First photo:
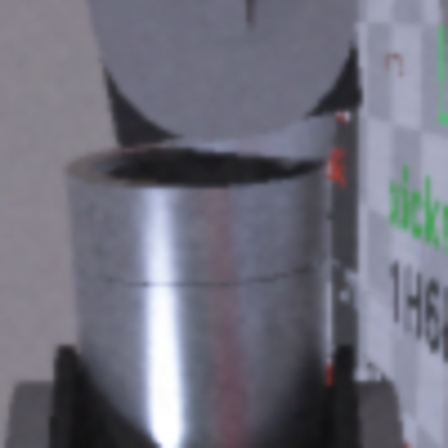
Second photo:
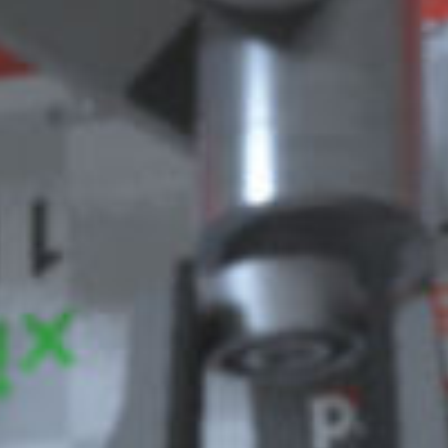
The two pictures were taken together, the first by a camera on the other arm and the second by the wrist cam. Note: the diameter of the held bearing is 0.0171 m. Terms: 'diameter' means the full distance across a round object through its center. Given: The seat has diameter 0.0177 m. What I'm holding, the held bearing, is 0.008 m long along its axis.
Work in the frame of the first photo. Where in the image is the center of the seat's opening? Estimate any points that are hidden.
(196, 162)
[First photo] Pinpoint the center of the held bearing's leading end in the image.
(239, 150)
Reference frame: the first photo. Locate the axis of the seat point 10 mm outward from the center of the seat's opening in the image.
(192, 53)
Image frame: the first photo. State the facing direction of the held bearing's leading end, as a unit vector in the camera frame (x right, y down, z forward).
[-0.09, 0.96, 0.26]
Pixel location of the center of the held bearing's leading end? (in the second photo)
(277, 288)
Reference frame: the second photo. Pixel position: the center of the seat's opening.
(315, 256)
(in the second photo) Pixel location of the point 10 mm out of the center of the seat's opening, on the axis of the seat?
(317, 343)
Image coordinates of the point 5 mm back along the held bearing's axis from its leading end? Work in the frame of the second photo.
(283, 333)
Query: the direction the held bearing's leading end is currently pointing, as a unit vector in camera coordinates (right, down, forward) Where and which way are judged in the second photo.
[-0.14, -0.94, 0.30]
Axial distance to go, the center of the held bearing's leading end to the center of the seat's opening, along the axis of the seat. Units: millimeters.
1.7 mm
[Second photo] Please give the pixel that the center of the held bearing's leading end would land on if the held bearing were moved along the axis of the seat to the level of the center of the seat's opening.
(277, 274)
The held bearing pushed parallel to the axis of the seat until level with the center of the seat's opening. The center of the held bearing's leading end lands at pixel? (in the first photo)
(239, 168)
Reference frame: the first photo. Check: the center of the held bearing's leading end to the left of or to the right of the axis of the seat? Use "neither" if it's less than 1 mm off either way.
right
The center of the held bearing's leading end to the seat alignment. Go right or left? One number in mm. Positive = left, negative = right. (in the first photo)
4.0
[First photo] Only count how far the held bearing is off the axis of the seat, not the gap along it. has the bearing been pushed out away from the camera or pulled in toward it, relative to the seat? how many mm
pulled in toward the camera, 3.8 mm
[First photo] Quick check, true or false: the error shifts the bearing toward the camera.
True
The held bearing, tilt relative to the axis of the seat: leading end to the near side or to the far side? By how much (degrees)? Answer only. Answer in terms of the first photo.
near side, 8°
